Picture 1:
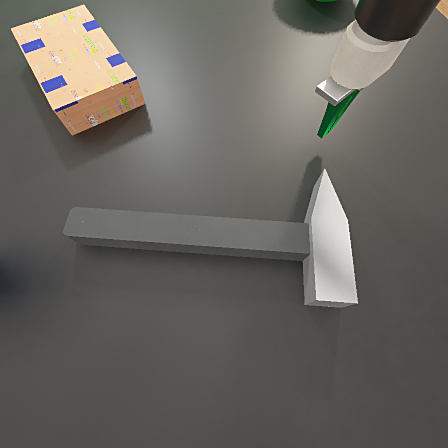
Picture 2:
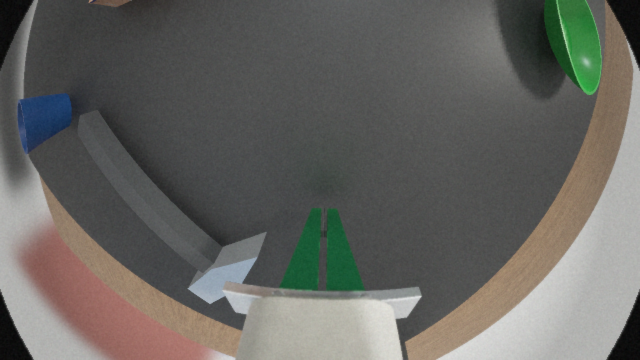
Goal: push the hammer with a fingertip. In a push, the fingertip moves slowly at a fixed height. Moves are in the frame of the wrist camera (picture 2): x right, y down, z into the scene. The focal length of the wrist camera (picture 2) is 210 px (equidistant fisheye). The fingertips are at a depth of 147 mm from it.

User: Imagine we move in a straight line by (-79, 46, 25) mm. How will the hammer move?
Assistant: It slides along with almost no turn.
